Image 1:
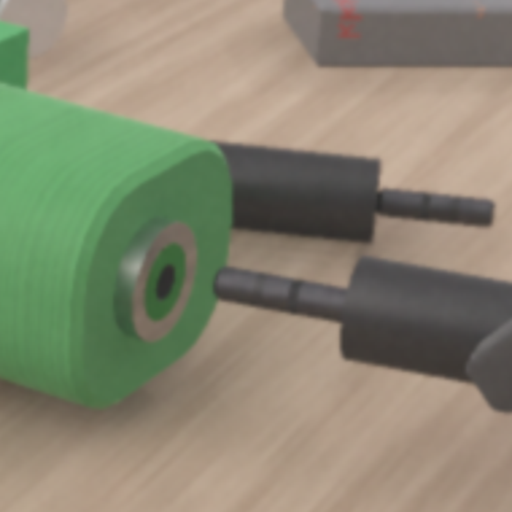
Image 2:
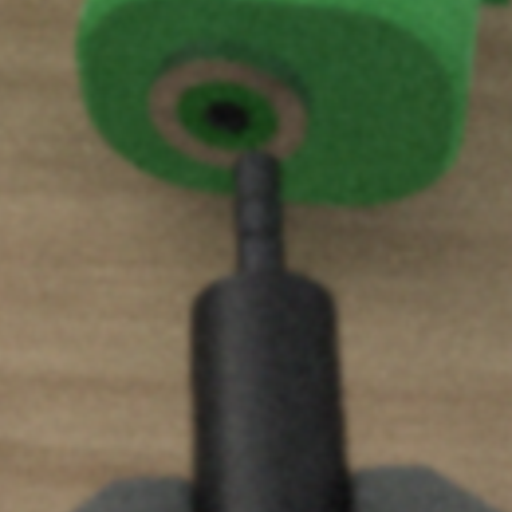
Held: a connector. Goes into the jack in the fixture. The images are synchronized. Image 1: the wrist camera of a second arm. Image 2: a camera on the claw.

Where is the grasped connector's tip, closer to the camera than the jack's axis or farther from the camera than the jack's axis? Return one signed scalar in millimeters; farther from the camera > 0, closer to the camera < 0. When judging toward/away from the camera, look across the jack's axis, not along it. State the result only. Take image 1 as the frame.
2.5
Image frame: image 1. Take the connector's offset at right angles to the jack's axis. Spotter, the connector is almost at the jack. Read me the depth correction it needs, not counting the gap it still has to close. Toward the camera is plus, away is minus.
+2.5 mm
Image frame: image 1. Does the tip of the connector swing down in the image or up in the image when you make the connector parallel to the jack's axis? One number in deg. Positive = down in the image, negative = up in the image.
-6
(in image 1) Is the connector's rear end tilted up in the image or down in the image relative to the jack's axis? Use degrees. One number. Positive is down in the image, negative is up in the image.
-6
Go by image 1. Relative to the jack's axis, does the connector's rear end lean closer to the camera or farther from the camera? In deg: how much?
farther, 9°
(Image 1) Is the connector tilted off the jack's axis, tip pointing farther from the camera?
no
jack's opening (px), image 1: (165, 282)
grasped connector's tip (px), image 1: (216, 282)
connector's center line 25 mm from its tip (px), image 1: (465, 328)
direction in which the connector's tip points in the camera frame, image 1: [-0.96, -0.18, 0.23]
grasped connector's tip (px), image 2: (256, 161)
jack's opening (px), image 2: (227, 116)
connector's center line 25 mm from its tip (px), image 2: (269, 449)
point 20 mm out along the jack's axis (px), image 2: (179, 333)
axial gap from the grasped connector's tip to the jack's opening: 4.1 mm
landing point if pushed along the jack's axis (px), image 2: (265, 119)
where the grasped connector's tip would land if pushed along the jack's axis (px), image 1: (180, 271)
